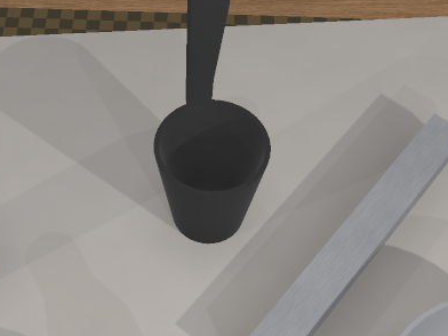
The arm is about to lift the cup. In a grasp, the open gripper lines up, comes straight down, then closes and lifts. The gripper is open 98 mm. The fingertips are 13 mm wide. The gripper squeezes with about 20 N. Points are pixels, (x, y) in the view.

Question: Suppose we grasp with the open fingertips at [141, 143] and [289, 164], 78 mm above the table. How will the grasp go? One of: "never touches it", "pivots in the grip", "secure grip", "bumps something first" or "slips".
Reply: secure grip
